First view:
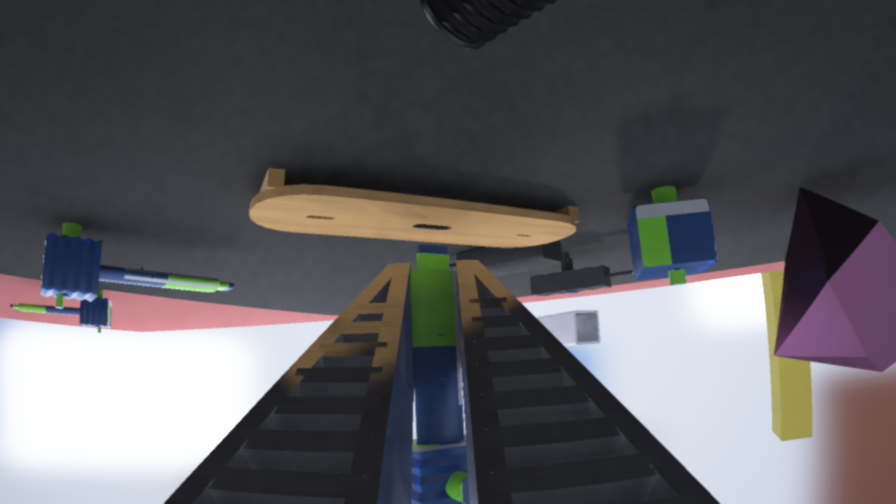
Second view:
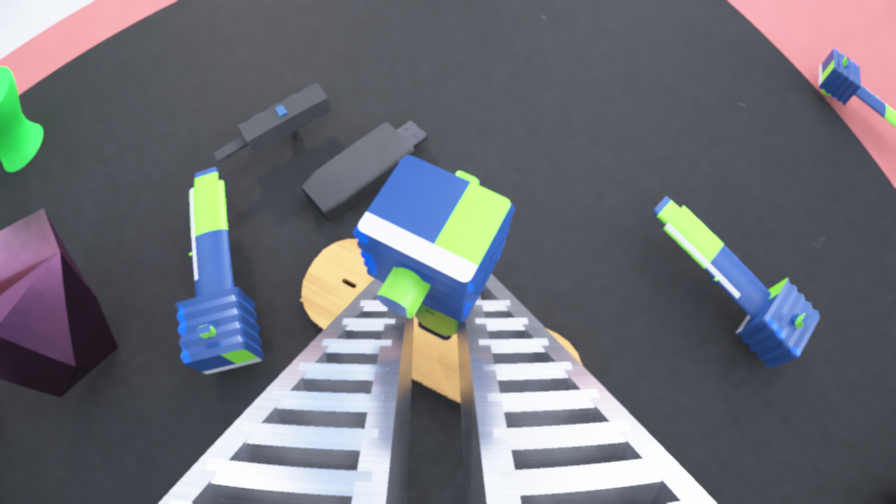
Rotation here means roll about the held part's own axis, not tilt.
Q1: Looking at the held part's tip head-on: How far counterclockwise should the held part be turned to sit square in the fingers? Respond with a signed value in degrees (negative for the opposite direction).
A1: -28

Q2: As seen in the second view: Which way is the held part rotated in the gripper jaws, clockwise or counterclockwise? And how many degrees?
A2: Clockwise, 28°
